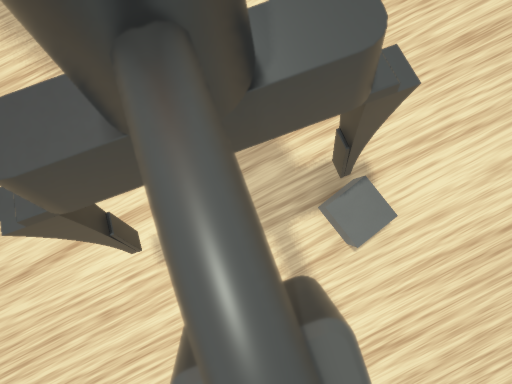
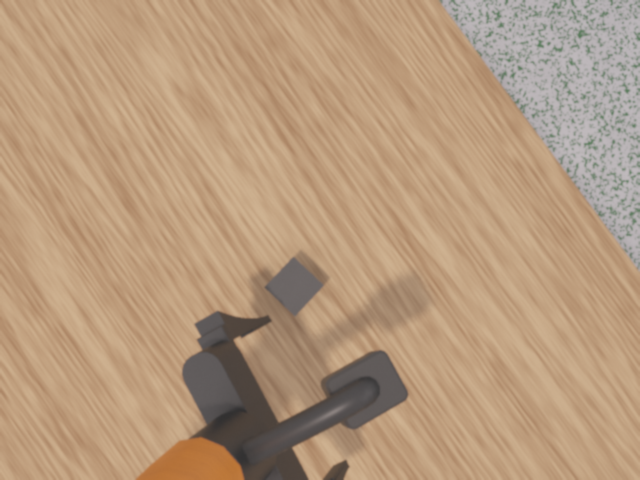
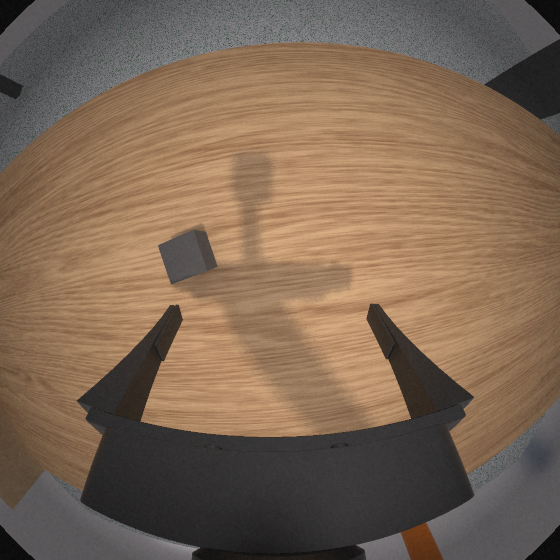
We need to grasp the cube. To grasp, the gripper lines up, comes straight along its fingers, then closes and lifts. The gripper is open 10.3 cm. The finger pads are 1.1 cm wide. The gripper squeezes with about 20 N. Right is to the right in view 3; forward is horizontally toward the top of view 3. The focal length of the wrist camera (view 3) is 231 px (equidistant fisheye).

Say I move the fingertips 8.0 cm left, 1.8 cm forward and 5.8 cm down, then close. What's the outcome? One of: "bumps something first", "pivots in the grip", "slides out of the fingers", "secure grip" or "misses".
secure grip

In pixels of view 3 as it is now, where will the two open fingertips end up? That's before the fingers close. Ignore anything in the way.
(124, 270) and (236, 268)

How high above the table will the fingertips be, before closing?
1.2 cm
